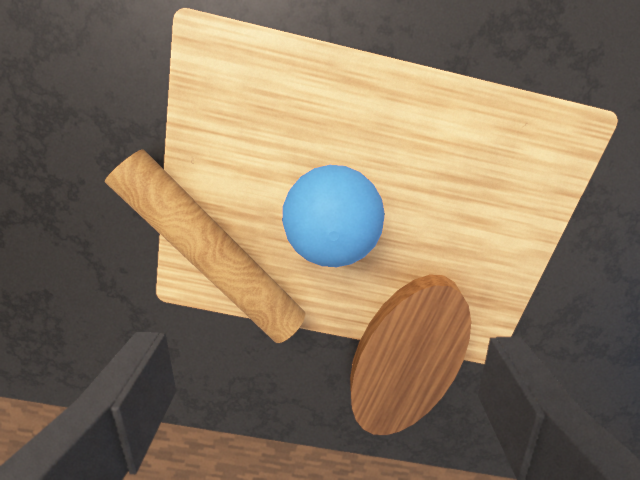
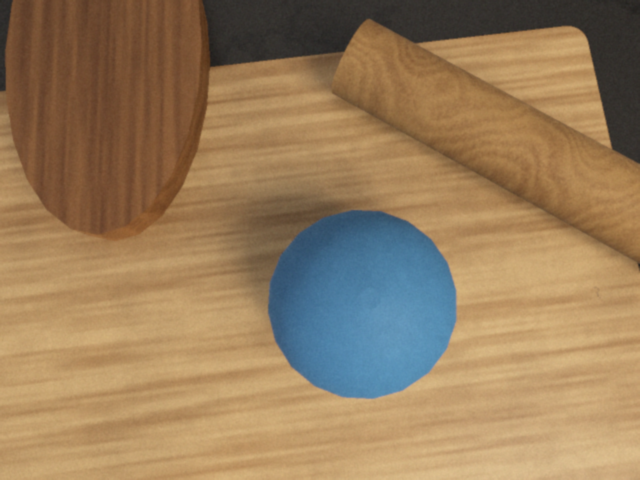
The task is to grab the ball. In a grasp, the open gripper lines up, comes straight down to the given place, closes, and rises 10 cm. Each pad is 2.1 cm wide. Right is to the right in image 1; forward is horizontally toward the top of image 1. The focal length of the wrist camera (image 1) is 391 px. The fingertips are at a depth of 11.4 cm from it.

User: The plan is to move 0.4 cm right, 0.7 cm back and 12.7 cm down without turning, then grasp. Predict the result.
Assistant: It slips out of the fingers as they lift.

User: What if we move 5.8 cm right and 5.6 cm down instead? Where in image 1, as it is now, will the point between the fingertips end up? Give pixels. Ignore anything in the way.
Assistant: (465, 276)

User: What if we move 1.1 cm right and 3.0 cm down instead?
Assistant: (358, 308)

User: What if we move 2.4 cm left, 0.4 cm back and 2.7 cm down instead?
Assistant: (259, 320)

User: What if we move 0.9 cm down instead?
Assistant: (326, 345)

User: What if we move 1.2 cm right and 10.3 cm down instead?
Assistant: (350, 233)

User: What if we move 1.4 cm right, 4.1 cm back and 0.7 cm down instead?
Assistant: (366, 444)

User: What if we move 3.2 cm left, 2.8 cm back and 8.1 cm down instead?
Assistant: (263, 298)
